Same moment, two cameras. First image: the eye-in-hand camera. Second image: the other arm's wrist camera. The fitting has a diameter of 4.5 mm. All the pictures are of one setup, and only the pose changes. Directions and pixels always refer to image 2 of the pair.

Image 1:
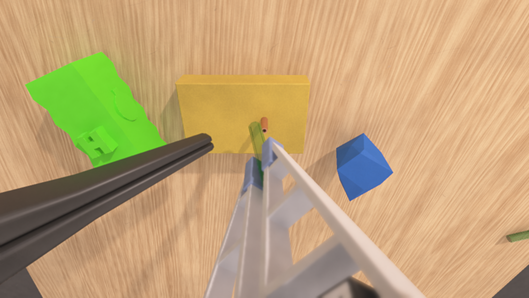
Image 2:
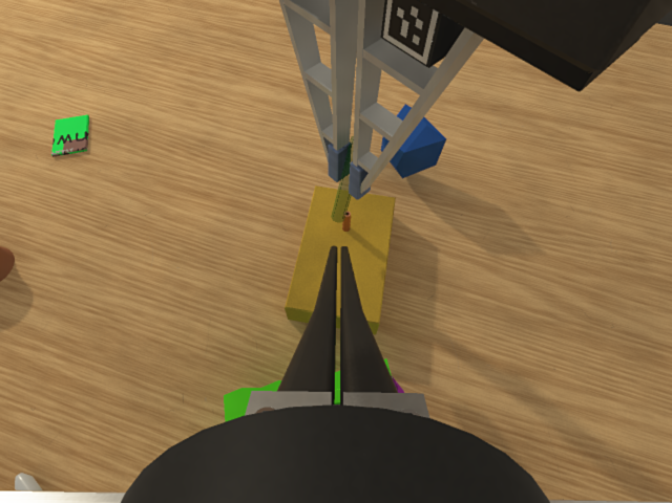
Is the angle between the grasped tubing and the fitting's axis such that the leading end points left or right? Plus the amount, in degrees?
left, 9°
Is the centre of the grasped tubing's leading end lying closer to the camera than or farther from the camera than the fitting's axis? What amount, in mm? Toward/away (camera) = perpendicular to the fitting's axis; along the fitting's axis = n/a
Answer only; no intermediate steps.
closer, 5 mm
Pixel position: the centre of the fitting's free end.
(347, 213)
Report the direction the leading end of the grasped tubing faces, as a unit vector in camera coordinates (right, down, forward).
[-0.18, 0.60, 0.78]

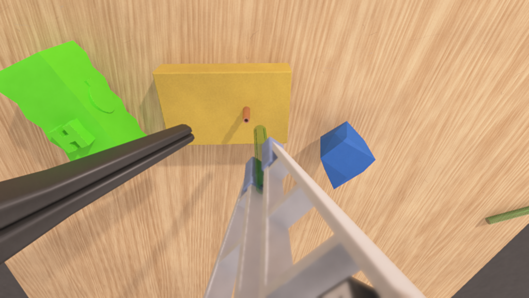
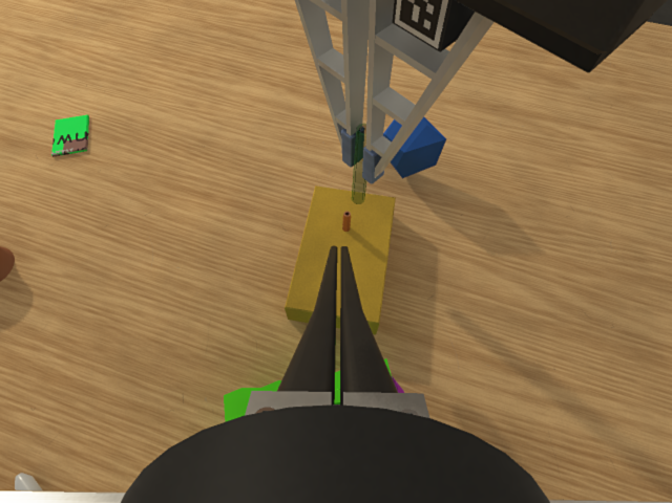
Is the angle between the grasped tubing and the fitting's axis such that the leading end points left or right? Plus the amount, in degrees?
0°
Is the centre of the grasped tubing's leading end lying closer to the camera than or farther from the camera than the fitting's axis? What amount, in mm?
farther, 7 mm
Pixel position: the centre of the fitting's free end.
(347, 213)
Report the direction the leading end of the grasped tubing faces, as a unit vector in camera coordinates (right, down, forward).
[-0.01, 0.49, 0.87]

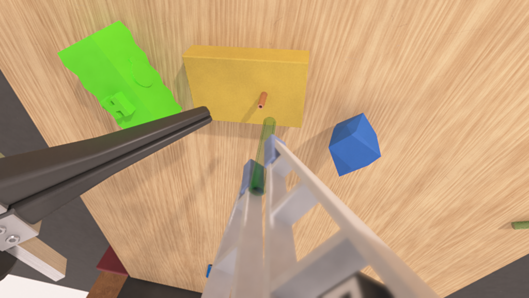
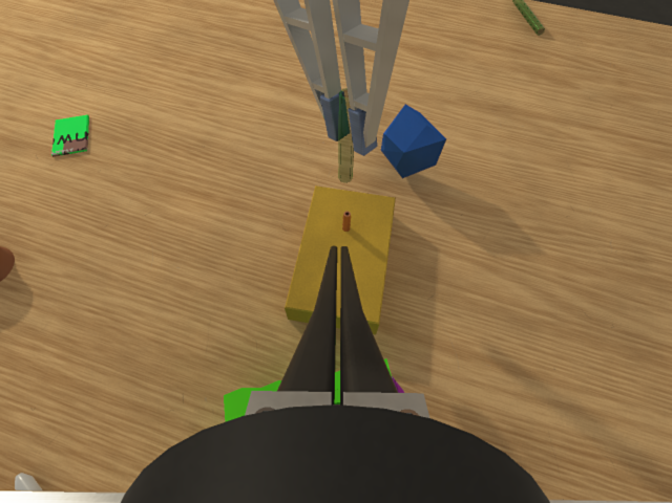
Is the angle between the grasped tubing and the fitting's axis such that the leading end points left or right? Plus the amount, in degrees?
right, 1°
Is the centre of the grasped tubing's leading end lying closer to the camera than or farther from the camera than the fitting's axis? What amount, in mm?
farther, 9 mm
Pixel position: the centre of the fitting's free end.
(347, 213)
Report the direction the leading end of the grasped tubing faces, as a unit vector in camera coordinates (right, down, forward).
[0.00, 0.51, 0.86]

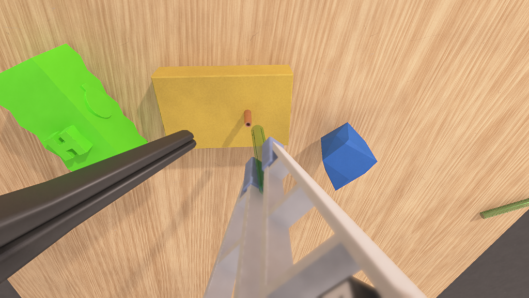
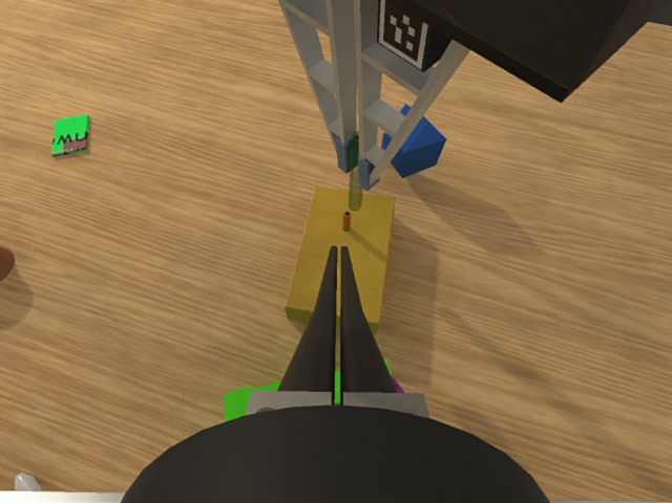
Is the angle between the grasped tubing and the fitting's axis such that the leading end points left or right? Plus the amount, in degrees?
0°
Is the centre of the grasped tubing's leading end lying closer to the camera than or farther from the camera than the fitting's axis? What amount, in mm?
farther, 5 mm
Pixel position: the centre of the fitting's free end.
(347, 213)
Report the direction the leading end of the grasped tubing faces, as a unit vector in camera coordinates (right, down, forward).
[0.00, 0.51, 0.86]
